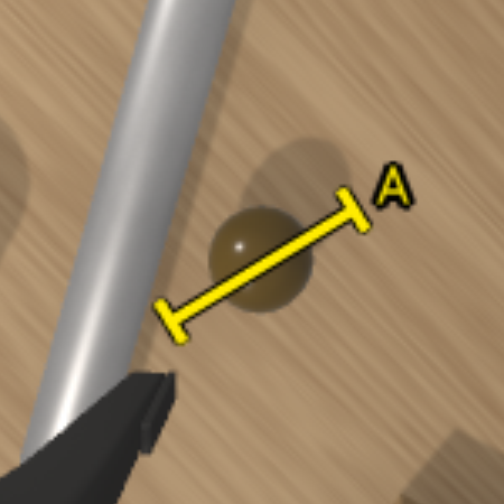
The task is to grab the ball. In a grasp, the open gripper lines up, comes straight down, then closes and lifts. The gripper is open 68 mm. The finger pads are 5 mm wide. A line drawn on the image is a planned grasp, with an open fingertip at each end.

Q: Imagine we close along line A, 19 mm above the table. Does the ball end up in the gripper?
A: Yes.
